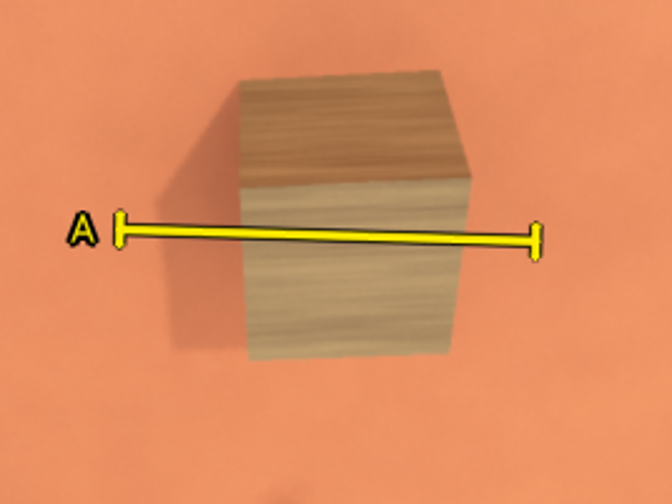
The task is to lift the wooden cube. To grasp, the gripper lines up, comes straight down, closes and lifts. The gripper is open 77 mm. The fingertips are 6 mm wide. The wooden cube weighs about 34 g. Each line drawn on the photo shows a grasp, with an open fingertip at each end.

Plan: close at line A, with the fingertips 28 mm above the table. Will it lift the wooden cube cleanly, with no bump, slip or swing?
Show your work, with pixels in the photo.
Open fingertips: (119, 229) and (535, 241)
Way in: clear.
The fingers overlap it by 11 mm from their tips.
Width at the pads: 38 mm
Once gripped, the pads press on it about 5° from head-on.
Weight: about 34 g
Center of mass: (343, 216), 1 mm horizontally from the middle of where it's gripped
The pads can hold that.
Answer: Yes.
